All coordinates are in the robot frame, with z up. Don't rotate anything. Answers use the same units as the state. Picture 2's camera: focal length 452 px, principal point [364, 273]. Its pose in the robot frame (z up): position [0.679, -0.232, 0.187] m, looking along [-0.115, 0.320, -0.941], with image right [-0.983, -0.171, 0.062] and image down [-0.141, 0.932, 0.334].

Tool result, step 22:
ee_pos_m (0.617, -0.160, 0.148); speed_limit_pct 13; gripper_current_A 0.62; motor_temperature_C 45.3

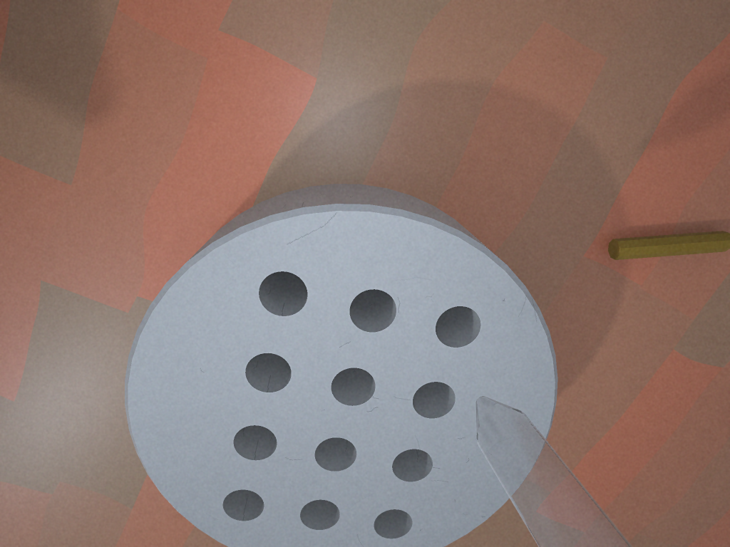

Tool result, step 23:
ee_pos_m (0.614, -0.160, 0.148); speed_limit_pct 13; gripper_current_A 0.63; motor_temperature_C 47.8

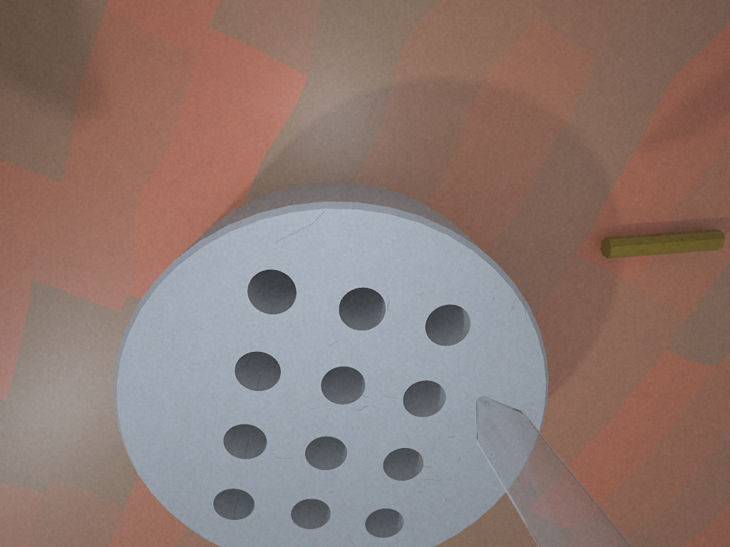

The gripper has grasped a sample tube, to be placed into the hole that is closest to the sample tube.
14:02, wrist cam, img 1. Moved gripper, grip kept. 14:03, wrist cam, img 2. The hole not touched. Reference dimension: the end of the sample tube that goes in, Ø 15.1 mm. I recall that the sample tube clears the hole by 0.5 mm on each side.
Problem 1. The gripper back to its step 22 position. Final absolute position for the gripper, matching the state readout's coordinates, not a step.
(0.617, -0.160, 0.148)
